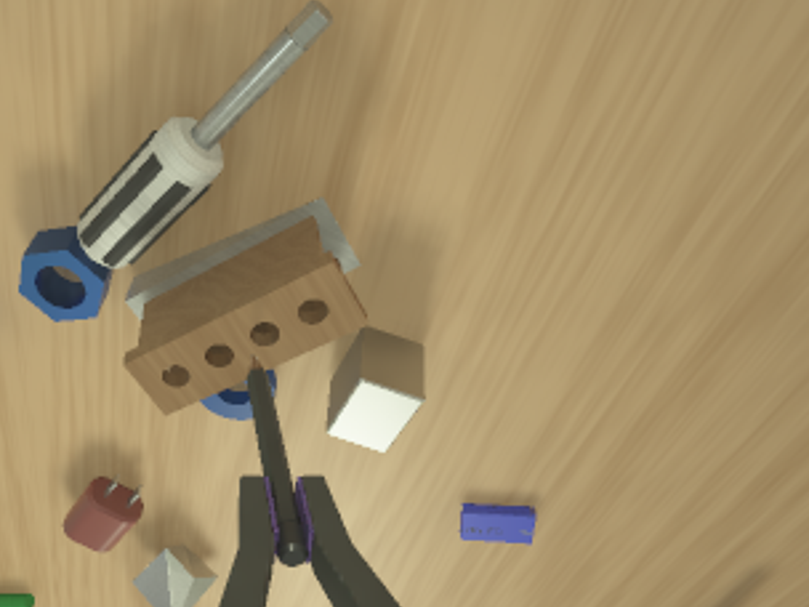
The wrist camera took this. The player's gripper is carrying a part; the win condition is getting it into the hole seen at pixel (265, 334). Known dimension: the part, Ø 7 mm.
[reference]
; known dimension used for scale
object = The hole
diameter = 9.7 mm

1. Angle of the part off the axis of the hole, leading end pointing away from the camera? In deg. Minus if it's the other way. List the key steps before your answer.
Leading end at (252, 354)
50 mm back along its center line: (271, 445)
If it were straight, that would be at (259, 463)
The difference has a component of 15.7 px towards the camera
At about 2.66 px/mm, that's 15.7 / 2.66 = 5.9 mm
Its tail end leans asin(5.9 / 50) = 7° that way, so its leading end points away from the camera
Answer: 7
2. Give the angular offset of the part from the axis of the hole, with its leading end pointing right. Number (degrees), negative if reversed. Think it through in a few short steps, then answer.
Leading end at (252, 354)
50 mm back along its center line: (271, 445)
If it were straight, that would be at (259, 463)
The difference has a component of 13.3 px right
At about 3.71 px/mm, that's 13.3 / 3.71 = 3.6 mm
Its tail end leans asin(3.6 / 50) = 4° that way, so its leading end points left
Answer: -4
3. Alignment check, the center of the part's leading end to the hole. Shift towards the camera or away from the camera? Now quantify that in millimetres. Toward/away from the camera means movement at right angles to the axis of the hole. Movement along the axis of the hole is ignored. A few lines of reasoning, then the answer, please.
Leading end at (252, 354), hole at (265, 334)
Gap along the axis ≈ 2.4 mm
Pushed straight in, it lands at (252, 350)
Its miss has a component of 14.6 px away from the camera
Scale that way ≈ 2.48 px/mm
Offset = 14.6 / 2.48 = 5.9 mm
Answer: Towards, 5.9 mm
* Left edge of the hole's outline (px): (250, 335)
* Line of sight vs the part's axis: 30°
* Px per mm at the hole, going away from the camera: 2.5
